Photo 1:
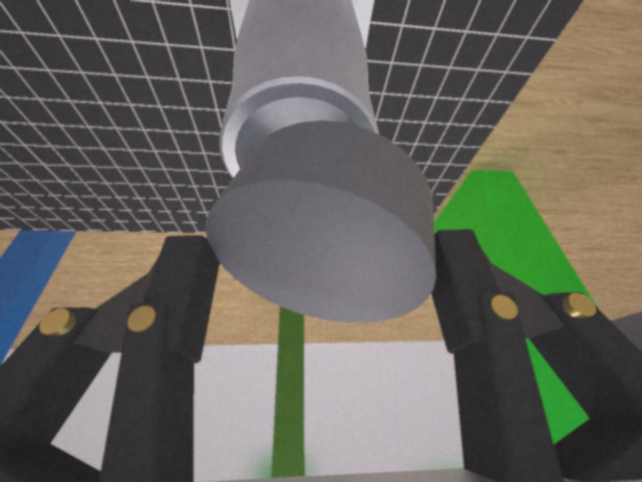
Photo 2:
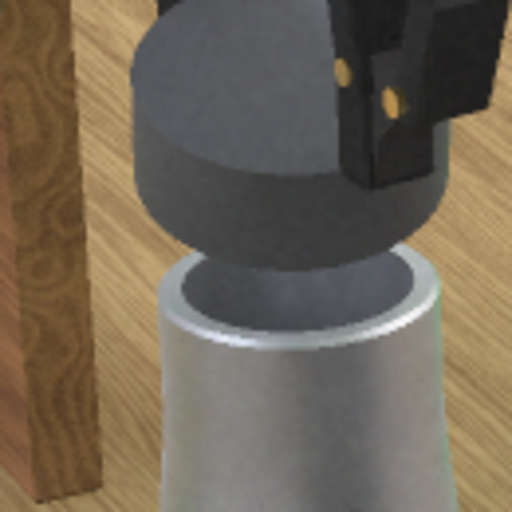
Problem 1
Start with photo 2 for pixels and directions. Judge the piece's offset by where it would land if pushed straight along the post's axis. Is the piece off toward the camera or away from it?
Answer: away

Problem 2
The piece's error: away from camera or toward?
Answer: Away from the camera.

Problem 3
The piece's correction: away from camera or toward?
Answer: Toward the camera.

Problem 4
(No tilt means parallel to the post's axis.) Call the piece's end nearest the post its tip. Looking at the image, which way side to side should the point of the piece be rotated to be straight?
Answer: Right

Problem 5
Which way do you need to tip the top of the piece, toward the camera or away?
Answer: away
